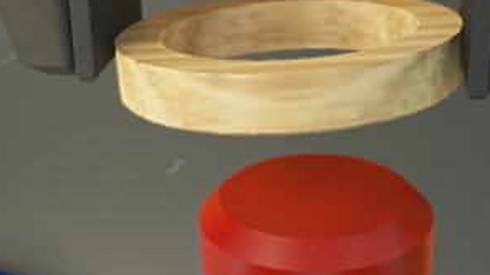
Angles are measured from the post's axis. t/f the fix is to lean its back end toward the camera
true

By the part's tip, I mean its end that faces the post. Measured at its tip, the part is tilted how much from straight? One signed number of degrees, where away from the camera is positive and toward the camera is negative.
-4°

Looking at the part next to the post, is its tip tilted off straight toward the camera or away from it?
Its tip is tilted off toward the camera.

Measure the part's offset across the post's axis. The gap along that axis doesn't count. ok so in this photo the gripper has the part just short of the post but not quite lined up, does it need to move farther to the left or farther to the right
farther to the right

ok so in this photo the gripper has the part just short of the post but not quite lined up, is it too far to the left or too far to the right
too far to the left

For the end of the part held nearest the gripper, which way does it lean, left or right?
left
